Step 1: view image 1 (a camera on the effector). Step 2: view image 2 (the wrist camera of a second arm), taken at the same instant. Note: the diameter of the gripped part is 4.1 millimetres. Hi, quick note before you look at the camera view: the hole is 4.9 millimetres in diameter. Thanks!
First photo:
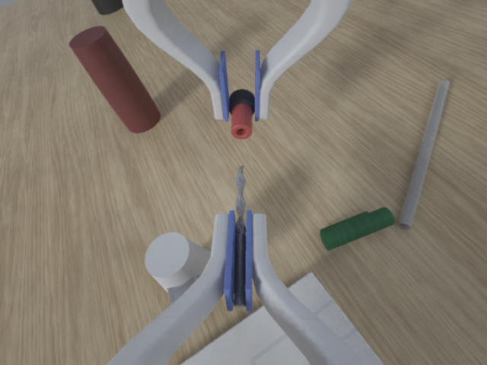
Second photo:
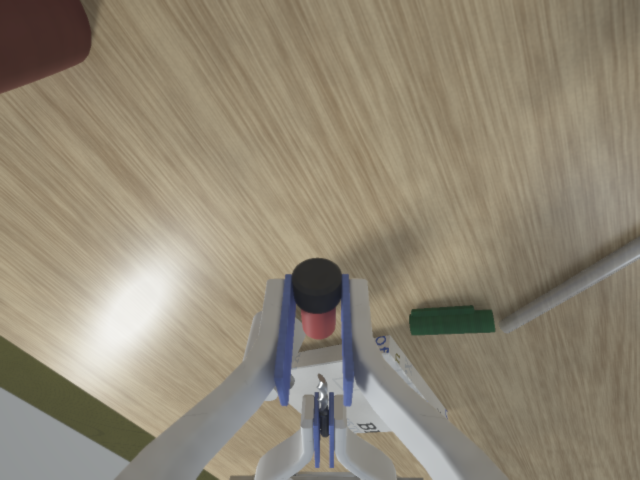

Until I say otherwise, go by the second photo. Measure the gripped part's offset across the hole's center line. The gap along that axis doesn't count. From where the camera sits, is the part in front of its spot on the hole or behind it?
in front
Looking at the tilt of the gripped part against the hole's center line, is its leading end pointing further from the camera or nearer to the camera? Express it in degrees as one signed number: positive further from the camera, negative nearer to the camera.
0
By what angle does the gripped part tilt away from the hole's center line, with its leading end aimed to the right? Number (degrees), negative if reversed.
-1
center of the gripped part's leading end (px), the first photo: (240, 167)
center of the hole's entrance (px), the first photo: (241, 132)
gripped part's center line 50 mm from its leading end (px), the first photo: (240, 298)
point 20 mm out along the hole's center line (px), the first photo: (240, 167)
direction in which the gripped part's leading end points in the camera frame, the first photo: [0.00, -0.86, 0.52]
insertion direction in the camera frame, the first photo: [0.01, -0.85, 0.52]
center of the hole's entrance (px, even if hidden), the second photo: (319, 325)
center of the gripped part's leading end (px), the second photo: (321, 378)
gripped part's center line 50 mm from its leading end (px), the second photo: (325, 430)
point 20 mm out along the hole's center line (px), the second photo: (320, 358)
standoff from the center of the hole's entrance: 24 mm
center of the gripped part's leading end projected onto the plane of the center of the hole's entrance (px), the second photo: (319, 340)
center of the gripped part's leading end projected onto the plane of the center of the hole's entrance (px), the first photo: (241, 125)
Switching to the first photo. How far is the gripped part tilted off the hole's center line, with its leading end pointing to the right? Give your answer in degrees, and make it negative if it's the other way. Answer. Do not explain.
-1
